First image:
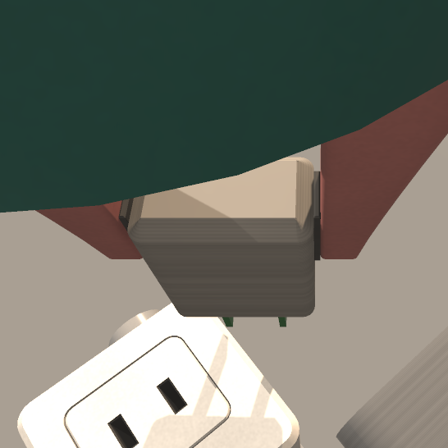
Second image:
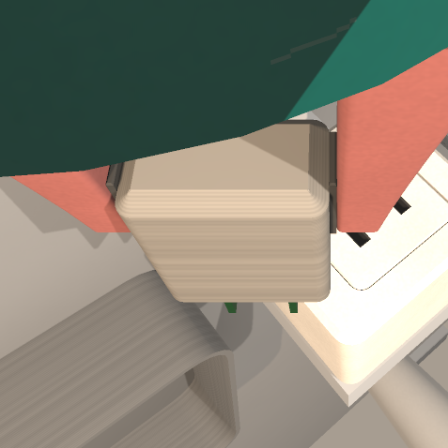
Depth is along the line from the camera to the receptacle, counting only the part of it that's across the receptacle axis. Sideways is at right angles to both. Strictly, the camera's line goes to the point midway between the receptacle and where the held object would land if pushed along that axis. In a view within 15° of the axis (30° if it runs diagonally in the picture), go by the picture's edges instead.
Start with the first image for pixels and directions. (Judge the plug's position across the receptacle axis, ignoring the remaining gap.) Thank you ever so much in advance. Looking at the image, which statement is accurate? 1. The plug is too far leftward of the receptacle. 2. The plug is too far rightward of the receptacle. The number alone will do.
2
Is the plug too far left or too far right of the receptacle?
right
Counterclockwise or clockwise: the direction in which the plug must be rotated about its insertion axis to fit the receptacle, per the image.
counterclockwise
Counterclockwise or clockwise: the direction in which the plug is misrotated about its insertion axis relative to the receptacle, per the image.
clockwise
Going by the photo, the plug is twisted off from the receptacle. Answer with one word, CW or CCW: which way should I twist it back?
CCW
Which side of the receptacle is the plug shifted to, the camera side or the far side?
The far side, 5 mm.
